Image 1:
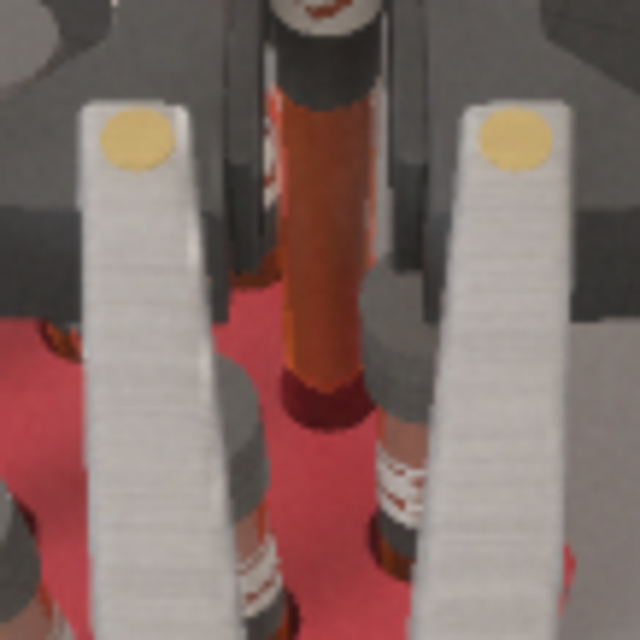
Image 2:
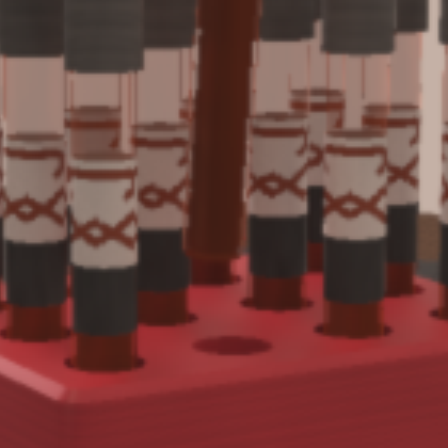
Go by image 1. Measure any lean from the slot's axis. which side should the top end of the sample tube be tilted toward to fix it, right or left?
left

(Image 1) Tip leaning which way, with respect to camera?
Toward the camera.

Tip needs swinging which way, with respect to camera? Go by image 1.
Away from the camera.

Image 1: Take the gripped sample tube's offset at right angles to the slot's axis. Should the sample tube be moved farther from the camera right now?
Yes

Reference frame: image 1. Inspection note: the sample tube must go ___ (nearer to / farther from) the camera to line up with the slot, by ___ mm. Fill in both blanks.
Farther from, 2.8 mm
